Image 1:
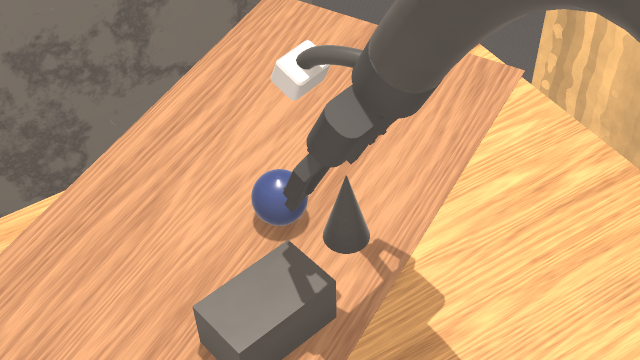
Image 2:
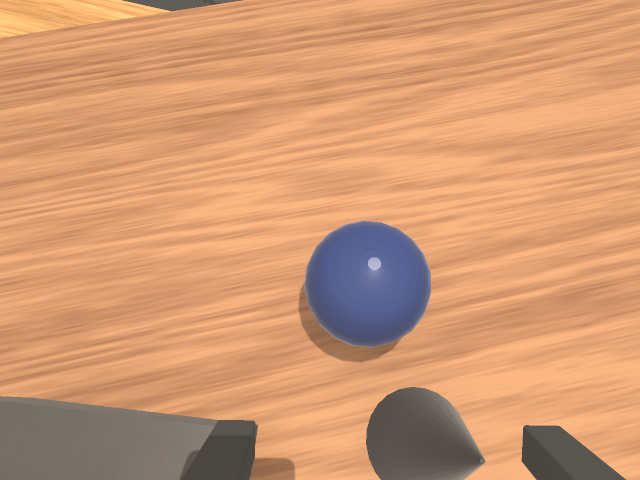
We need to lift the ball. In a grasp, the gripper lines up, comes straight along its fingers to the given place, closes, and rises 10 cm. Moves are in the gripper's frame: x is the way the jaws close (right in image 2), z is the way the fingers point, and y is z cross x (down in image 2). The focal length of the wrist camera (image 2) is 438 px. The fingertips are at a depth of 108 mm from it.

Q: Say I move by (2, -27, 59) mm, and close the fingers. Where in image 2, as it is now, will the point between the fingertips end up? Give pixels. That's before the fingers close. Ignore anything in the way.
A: (372, 290)

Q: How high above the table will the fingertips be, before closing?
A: 51 mm

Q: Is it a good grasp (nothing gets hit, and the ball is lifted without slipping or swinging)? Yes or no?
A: No

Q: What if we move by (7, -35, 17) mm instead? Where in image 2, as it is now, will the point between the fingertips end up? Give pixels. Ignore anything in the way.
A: (407, 289)

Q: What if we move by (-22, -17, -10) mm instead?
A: (297, 387)
